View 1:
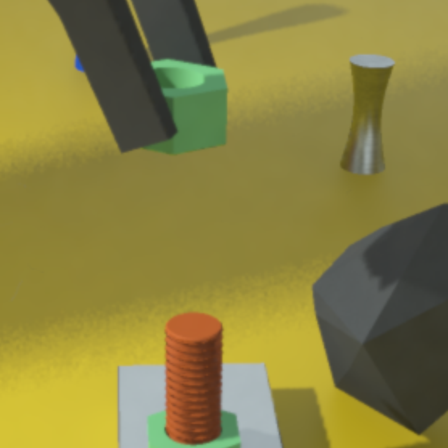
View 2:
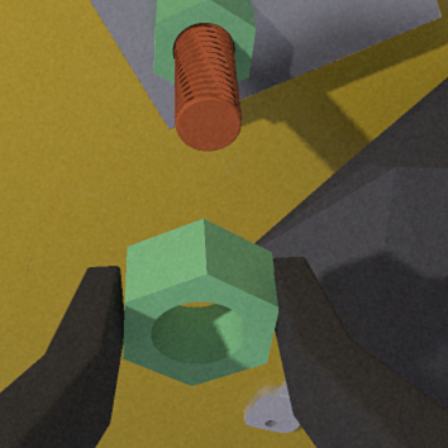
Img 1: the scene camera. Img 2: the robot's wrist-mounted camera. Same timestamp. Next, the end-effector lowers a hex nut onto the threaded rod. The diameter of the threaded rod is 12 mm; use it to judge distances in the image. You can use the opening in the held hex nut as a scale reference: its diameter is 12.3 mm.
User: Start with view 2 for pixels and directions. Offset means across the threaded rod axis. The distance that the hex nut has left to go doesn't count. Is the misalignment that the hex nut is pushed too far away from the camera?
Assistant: No
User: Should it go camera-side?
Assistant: No.
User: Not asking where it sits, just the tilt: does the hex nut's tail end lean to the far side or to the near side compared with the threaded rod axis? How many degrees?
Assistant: 0°
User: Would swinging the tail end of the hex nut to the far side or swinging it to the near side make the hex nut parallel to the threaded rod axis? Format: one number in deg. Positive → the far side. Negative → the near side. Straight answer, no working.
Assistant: 0
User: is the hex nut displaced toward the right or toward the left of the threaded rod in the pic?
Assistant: toward the left
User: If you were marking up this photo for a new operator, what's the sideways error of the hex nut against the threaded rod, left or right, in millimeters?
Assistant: Left, 3 mm
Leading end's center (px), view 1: [170, 134]
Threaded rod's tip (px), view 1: [194, 325]
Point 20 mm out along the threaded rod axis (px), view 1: [194, 233]
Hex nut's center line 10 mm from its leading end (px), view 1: [170, 78]
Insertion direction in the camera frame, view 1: [-0.05, 0.83, 0.56]
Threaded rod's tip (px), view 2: [208, 126]
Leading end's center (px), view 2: [196, 277]
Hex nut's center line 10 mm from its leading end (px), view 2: [198, 333]
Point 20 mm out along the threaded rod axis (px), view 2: [213, 200]
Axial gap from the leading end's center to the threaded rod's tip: 40 mm
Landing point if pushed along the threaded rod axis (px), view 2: [190, 109]
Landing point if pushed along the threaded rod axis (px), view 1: [171, 328]
